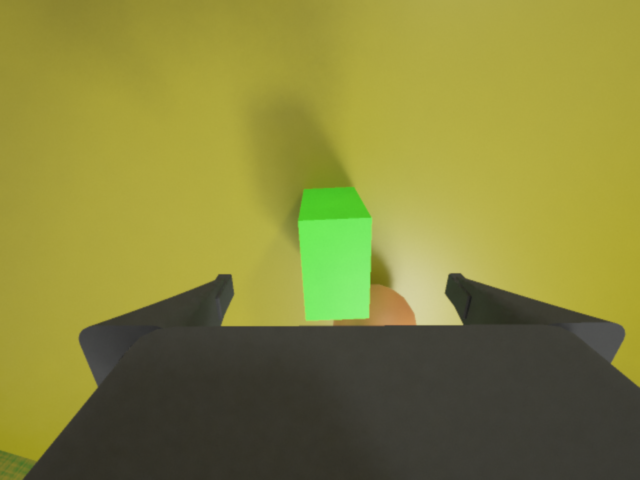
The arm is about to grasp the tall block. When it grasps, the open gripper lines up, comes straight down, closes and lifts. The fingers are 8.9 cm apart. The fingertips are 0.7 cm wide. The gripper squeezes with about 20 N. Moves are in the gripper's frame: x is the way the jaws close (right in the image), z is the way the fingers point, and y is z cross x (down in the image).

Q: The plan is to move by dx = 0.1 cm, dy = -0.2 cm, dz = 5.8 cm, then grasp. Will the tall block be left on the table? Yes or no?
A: No

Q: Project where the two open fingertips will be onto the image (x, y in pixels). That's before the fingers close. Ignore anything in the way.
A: (260, 230) and (408, 230)

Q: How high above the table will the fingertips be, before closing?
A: 3.5 cm

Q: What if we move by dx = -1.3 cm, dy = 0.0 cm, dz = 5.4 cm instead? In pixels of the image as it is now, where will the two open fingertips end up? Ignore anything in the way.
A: (235, 235) and (385, 235)

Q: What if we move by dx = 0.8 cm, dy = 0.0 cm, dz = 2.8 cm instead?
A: (264, 254) and (437, 254)

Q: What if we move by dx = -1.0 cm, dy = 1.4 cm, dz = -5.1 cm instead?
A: (151, 430) and (478, 426)

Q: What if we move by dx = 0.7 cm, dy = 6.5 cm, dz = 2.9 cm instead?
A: (271, 351) and (418, 350)
